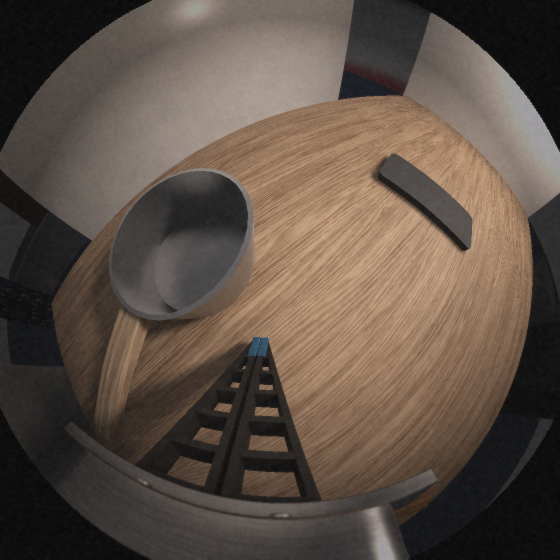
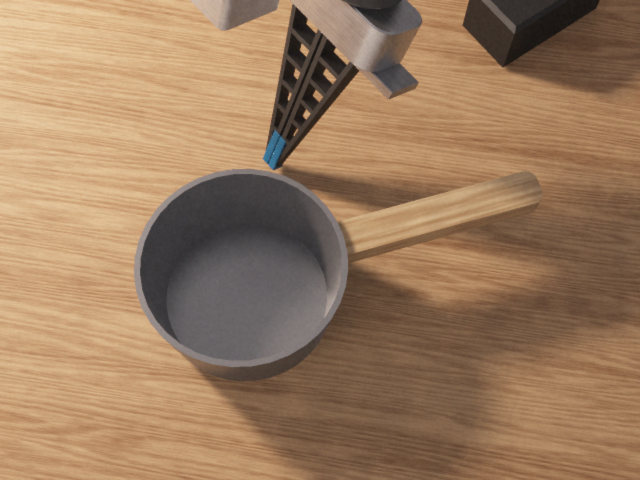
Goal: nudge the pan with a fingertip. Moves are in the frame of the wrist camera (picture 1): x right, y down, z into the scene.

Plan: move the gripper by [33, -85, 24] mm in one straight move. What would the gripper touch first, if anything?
Nothing
